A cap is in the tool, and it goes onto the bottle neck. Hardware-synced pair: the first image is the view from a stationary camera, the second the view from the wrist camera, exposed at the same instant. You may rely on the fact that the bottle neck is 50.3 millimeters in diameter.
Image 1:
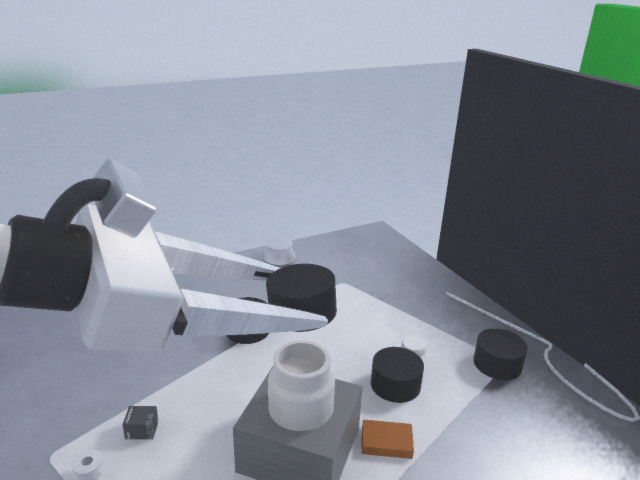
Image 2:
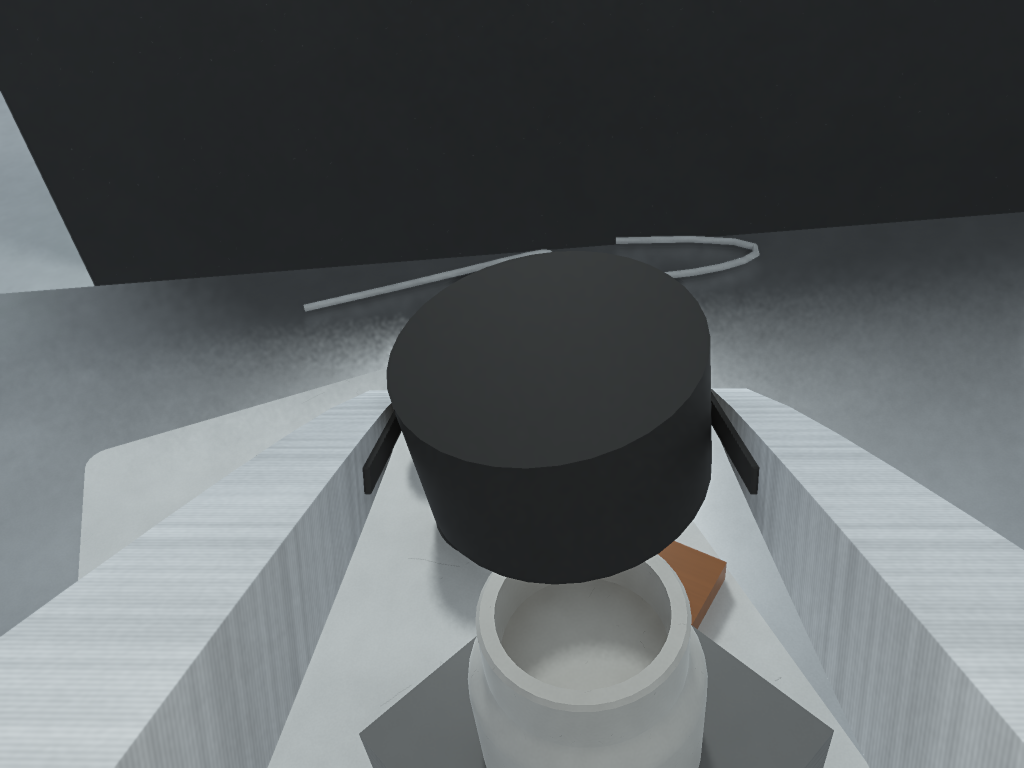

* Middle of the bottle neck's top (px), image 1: (302, 357)
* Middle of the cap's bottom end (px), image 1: (303, 312)
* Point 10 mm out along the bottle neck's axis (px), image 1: (302, 348)
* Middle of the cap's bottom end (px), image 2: (566, 463)
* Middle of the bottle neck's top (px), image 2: (581, 609)
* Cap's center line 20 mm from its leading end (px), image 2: (552, 391)
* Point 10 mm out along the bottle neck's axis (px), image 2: (580, 582)
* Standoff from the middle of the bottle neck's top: 47.4 mm
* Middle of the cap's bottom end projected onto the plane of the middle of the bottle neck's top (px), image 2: (577, 607)
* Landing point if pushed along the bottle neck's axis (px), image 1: (302, 356)

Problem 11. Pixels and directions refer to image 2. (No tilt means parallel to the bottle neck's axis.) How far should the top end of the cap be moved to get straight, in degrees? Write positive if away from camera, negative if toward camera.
+3°

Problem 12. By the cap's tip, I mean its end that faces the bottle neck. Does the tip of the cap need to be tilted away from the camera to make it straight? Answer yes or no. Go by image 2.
no

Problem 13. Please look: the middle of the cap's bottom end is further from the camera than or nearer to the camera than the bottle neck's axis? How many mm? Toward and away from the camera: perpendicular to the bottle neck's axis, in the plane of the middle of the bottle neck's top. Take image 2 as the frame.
0.7 mm further

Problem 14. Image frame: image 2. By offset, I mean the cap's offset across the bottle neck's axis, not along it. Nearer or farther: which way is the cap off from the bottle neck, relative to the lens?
Farther

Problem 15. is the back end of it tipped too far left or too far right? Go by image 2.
left

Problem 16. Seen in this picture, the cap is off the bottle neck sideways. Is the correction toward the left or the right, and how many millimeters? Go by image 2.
Toward the right, 1.0 mm

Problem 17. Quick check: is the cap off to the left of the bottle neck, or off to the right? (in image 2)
It's off to the left.
